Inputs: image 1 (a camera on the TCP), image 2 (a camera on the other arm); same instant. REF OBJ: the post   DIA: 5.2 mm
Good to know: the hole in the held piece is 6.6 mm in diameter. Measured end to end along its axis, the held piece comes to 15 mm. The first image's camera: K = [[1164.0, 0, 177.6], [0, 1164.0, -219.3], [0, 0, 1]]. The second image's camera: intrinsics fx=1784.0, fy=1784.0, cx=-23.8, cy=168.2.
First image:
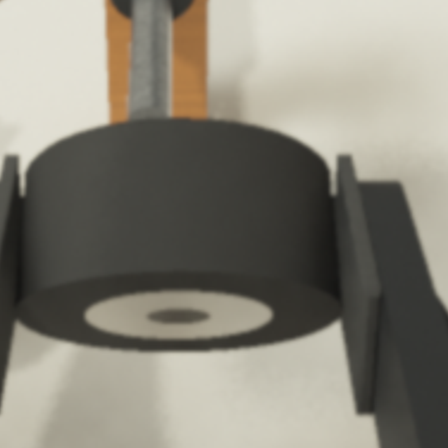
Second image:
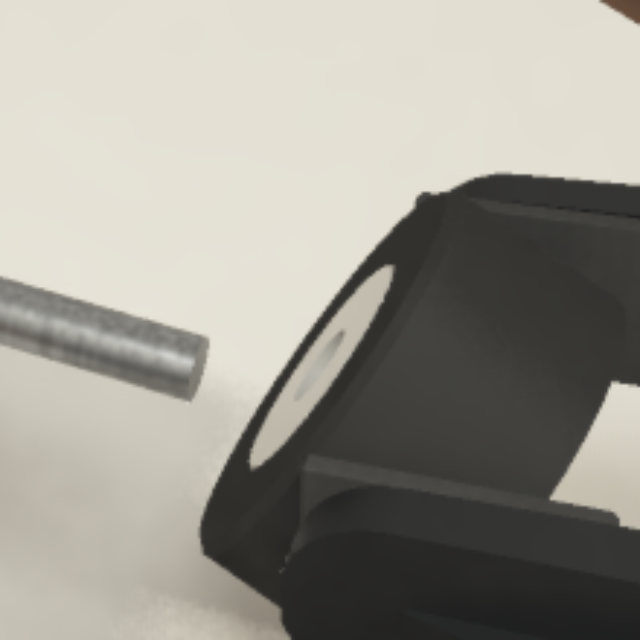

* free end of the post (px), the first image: (149, 123)
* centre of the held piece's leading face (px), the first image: (177, 172)
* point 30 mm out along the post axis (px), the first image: (143, 359)
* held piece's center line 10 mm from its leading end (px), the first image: (178, 268)
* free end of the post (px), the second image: (198, 369)
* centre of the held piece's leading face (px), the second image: (319, 365)
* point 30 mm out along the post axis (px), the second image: (605, 490)
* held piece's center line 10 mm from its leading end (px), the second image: (430, 442)
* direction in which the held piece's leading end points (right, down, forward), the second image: [-0.82, -0.57, 0.07]
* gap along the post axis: 8.4 mm
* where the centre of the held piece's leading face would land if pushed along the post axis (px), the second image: (212, 334)
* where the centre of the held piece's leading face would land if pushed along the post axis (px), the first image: (177, 116)

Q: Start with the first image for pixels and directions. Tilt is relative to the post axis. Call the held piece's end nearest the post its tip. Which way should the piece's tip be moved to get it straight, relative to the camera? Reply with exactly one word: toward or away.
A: away

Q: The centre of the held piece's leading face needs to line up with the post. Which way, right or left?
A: left

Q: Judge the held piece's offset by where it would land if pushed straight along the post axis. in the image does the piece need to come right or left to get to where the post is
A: left

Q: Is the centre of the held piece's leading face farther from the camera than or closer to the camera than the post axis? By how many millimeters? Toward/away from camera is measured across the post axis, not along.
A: 1.1 mm closer

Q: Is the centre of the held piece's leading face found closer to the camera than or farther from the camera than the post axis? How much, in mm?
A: 1.1 mm closer
